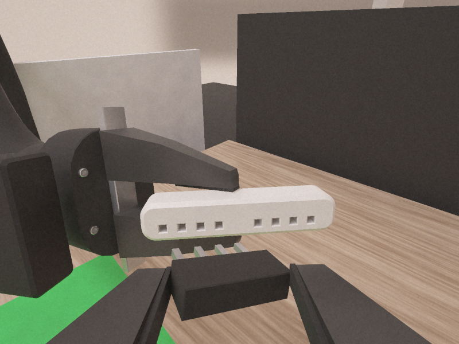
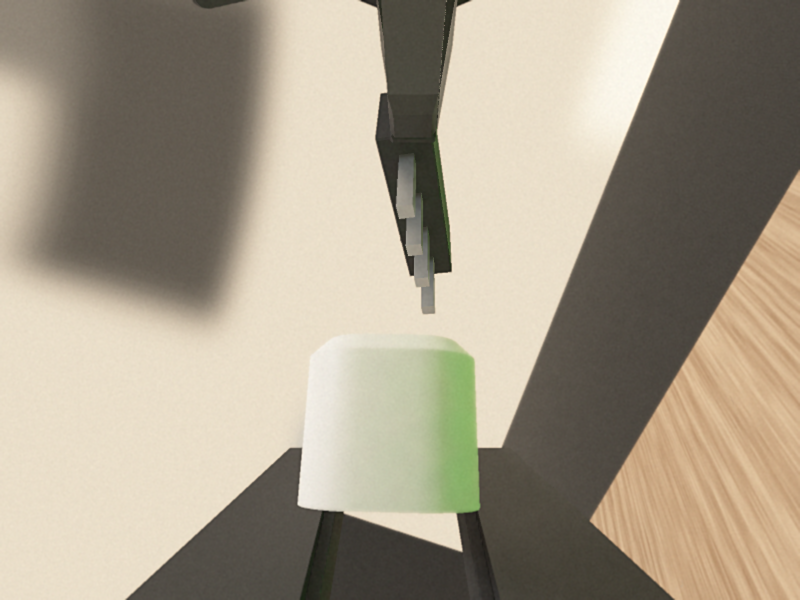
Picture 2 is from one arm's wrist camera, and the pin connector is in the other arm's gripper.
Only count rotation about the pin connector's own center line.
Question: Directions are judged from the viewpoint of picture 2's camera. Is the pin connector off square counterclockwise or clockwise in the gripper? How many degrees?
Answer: 9° counterclockwise
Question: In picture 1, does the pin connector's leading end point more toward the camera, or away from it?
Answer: away
